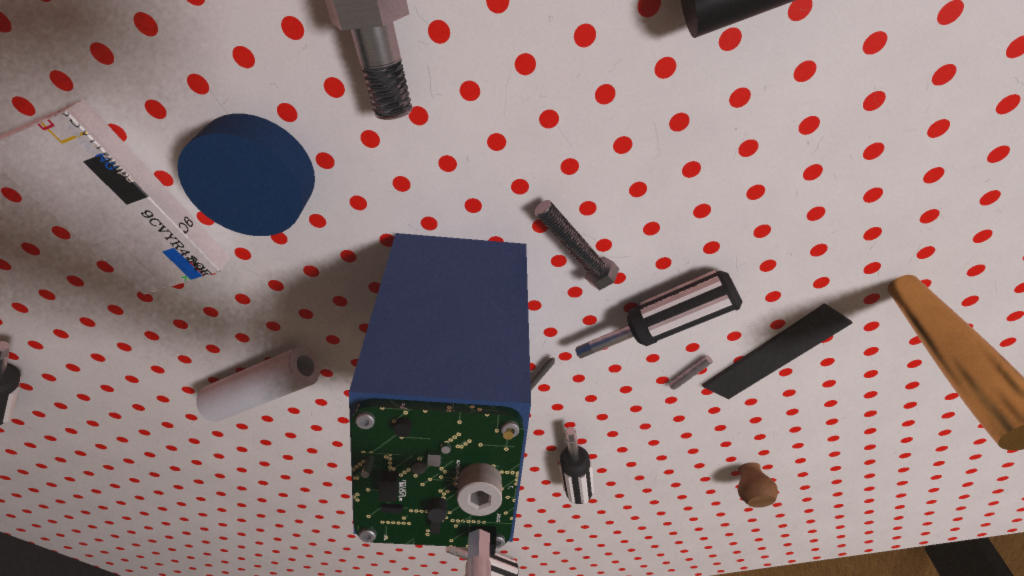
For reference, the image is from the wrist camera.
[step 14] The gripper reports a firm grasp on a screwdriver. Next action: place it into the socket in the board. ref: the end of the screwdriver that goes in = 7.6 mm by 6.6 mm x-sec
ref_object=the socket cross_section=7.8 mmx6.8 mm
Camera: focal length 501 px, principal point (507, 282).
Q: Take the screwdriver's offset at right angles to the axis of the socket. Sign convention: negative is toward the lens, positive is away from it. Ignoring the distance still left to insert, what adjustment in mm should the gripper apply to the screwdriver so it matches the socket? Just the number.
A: 11
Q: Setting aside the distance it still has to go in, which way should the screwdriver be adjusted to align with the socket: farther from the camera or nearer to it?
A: Farther
